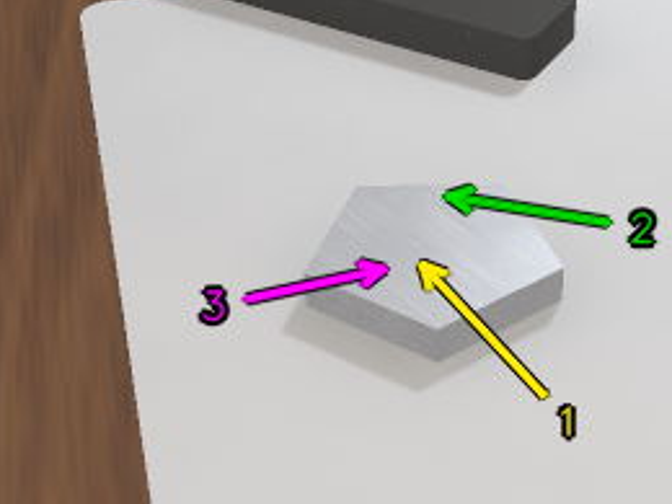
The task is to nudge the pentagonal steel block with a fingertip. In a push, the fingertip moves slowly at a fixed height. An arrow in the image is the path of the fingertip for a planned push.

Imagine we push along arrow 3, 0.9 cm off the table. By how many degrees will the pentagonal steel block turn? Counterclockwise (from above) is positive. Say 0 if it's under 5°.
0

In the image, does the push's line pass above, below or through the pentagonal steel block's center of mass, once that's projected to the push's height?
Through it

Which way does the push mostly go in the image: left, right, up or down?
right

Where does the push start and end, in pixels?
From (248, 299) to (383, 269)
